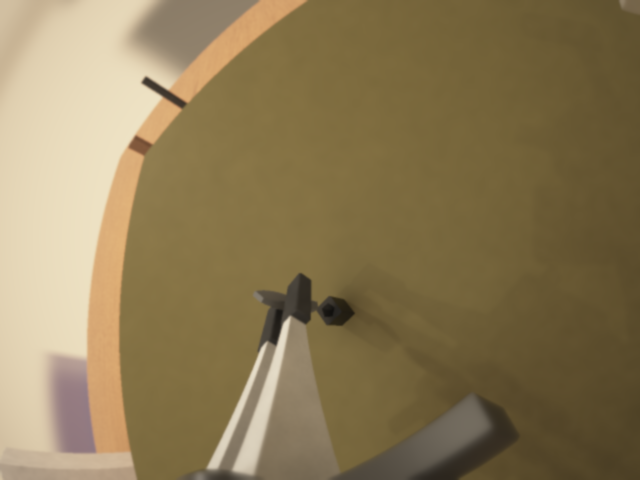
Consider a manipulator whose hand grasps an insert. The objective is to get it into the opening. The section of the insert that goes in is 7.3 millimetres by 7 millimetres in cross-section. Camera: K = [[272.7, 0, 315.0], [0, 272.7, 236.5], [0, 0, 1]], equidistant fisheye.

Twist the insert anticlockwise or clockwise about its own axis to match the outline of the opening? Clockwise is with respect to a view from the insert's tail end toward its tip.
clockwise
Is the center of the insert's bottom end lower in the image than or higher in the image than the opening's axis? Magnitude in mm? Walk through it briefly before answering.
Tip at (313, 306), opening at (328, 310)
Gap along the axis ≈ 9.5 mm
Pushed straight in, it lands at (322, 307)
Its miss has a component of 1.8 px toward the top of the picture
Scale that way ≈ 1.76 px/mm
Offset = 1.8 / 1.76 = 1.0 mm
So: 1.0 mm higher
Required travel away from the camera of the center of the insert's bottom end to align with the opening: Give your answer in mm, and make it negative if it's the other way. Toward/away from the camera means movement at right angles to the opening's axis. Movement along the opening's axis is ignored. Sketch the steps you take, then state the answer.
Tip at (313, 306), opening at (328, 310)
Gap along the axis ≈ 9.5 mm
Pushed straight in, it lands at (322, 307)
Its miss has a component of 5.7 px further from the camera
Scale that way ≈ 1.5 px/mm
Offset = 5.7 / 1.5 = 3.8 mm
So: -3.8
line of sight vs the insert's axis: 35°
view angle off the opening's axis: 31°
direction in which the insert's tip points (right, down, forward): [0.55, 0.29, 0.78]
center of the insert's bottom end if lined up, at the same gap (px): (319, 309)
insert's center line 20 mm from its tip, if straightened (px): (290, 302)
